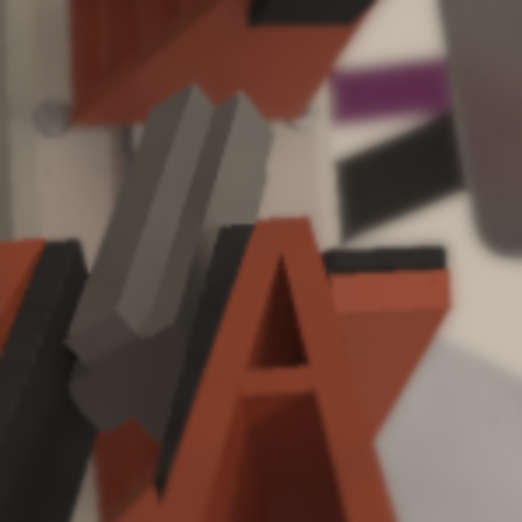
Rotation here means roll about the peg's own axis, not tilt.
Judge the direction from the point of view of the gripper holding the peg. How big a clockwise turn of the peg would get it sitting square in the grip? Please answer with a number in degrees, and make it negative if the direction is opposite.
27
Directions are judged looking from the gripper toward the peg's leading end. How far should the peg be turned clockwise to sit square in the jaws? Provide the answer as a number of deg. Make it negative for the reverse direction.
27
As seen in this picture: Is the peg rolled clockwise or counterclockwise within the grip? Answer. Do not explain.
Counterclockwise
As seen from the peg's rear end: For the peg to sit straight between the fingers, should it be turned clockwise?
Yes
